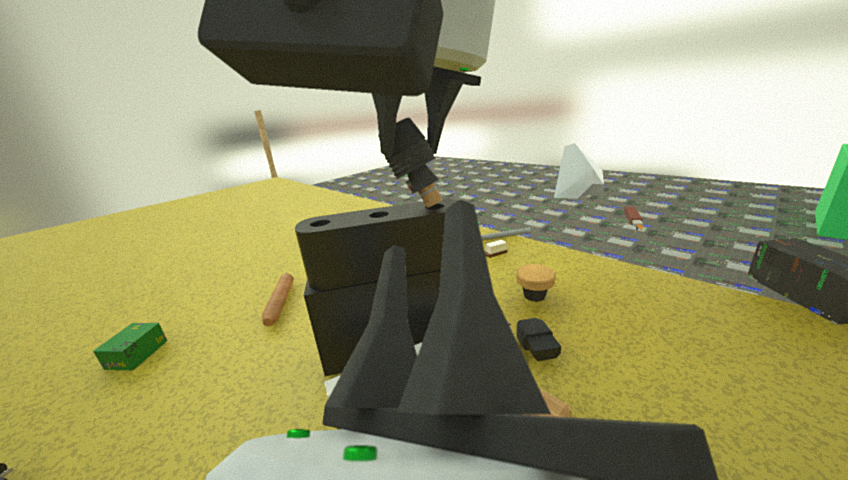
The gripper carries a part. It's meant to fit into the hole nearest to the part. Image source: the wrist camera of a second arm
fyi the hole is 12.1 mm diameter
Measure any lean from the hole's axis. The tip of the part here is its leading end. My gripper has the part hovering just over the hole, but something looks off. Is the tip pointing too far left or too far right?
Too far right.
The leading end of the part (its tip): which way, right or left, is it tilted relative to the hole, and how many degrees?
Right, 24°
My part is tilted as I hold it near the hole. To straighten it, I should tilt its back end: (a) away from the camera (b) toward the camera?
b
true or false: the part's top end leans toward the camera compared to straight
false
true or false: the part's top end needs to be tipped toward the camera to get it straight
true
